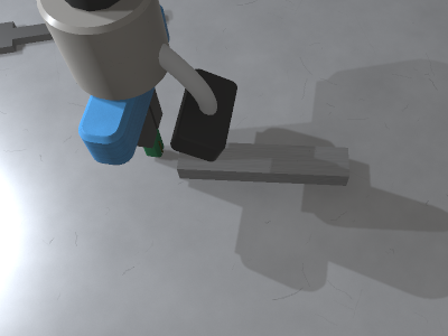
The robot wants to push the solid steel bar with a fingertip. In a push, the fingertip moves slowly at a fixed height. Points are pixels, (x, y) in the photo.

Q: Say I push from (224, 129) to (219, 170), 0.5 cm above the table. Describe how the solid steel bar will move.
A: It slides, and turns counterclockwise by about 20° (seen from above).

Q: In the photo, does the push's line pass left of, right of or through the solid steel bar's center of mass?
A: Left of it

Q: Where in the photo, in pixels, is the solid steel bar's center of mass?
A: (263, 163)

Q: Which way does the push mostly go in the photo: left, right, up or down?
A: down
